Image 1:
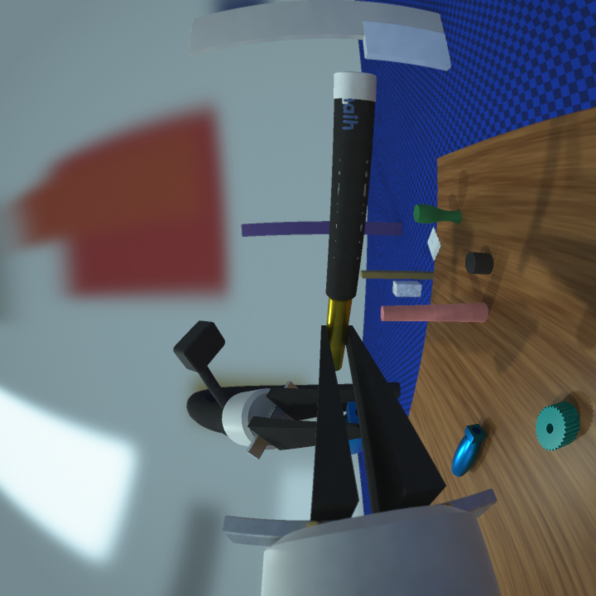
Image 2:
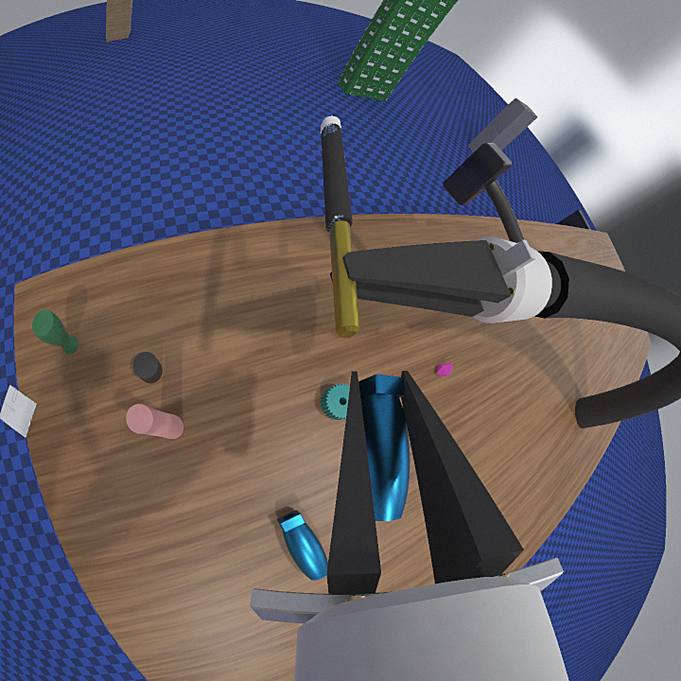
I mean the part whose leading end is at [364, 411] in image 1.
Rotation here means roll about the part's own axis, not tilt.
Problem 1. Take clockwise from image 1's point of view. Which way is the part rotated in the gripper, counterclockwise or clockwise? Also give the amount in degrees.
Counterclockwise, 27°
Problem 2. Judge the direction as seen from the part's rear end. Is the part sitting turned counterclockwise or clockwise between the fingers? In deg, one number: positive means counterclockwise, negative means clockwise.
-27
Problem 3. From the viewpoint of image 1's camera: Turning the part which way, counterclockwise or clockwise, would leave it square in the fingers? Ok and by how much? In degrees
Clockwise, 27°
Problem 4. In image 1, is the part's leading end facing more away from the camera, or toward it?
Toward
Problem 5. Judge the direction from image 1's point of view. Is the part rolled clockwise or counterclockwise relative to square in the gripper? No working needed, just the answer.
Counterclockwise
